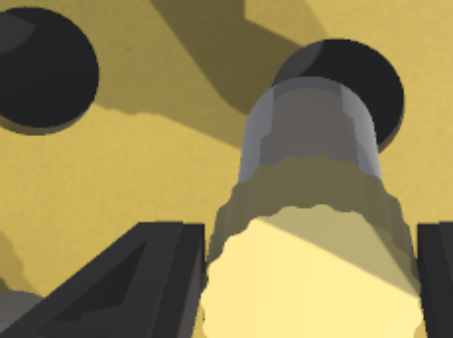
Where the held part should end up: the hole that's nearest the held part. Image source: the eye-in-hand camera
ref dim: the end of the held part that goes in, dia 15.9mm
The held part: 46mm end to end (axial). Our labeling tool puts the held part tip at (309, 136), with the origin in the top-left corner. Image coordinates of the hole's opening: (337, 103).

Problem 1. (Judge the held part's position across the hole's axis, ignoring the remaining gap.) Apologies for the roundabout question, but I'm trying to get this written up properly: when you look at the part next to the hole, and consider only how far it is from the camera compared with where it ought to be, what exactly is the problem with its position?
It's too far from the camera
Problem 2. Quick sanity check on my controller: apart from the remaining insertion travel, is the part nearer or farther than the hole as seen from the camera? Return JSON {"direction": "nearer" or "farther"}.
{"direction": "farther"}
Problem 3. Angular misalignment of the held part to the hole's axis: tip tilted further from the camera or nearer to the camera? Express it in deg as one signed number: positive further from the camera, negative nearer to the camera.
1
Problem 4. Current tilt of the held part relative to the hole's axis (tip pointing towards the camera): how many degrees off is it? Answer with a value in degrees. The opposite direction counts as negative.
-1
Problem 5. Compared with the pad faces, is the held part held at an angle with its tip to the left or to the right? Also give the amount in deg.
1 degree left
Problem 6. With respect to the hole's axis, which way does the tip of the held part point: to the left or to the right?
left
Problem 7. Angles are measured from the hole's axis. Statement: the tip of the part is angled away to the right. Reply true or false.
false
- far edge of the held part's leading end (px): (305, 191)
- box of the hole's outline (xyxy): [269, 38, 405, 167]
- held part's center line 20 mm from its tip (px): (310, 198)
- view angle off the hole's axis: 19 degrees
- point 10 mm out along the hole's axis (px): (335, 130)
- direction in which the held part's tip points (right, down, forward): [-0.01, -0.22, 0.98]
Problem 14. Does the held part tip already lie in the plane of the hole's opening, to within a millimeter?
no
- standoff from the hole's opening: 7.9 mm
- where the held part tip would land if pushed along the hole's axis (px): (311, 115)
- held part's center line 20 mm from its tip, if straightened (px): (302, 200)
